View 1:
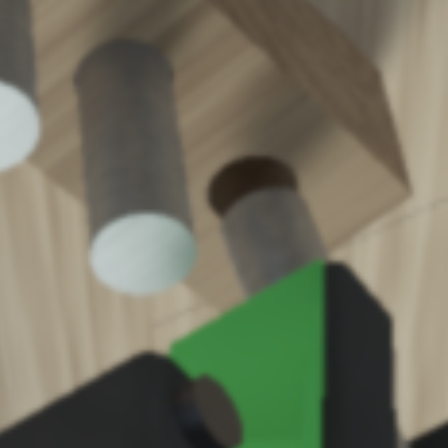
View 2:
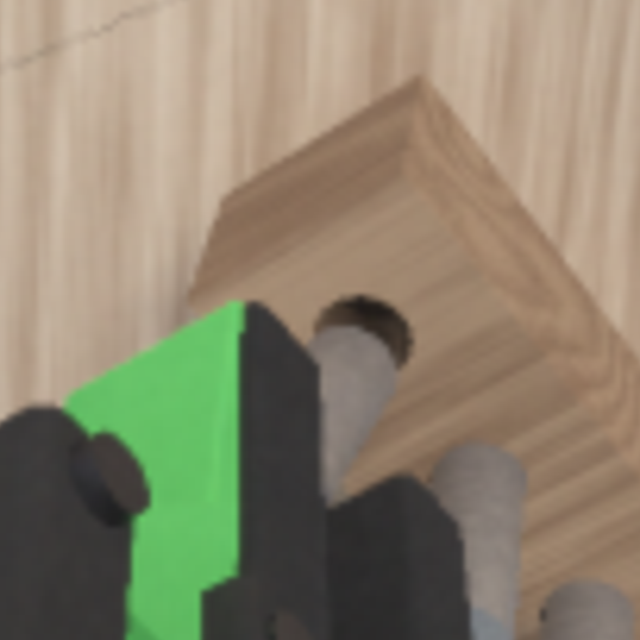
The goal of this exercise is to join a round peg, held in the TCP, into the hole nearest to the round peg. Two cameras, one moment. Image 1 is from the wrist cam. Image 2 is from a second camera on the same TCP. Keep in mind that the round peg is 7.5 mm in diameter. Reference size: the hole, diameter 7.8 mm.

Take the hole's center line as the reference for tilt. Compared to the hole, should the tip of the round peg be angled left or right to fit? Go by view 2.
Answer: Left.
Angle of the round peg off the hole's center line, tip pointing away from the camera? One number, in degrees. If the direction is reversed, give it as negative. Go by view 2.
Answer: +5
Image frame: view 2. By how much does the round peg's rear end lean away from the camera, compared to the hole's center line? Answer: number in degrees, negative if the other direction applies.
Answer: -5
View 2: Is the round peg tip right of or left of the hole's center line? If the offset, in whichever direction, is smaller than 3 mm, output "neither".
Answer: neither
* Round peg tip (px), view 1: (264, 221)
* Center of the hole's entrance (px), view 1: (252, 191)
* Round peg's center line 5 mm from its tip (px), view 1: (282, 265)
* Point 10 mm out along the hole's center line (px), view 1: (267, 273)
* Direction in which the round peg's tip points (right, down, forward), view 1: [-0.31, -0.77, 0.56]
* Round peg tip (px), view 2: (349, 371)
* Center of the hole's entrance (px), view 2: (362, 339)
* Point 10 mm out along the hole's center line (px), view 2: (347, 411)
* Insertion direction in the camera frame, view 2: [0.15, -0.57, 0.81]
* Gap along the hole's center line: 4 mm
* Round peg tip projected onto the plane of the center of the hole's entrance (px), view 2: (355, 342)
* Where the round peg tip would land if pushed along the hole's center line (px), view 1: (258, 188)
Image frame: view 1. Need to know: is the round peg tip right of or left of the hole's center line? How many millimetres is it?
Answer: Right, 1 mm
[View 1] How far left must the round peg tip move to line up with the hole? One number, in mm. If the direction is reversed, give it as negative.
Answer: +1
